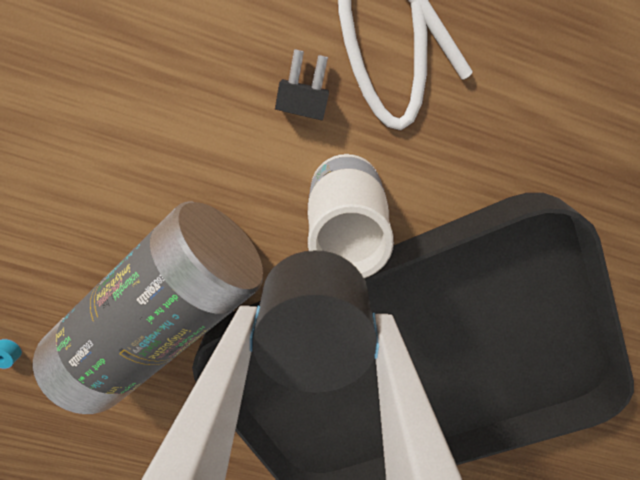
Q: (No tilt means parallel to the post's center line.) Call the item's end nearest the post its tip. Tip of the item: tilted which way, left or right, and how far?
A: 2° to the left

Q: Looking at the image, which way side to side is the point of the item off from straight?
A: Left

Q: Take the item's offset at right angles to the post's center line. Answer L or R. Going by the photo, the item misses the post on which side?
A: L

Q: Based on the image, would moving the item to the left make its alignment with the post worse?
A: Yes

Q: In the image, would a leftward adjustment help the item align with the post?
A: No

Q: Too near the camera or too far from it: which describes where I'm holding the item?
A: Too far from it.
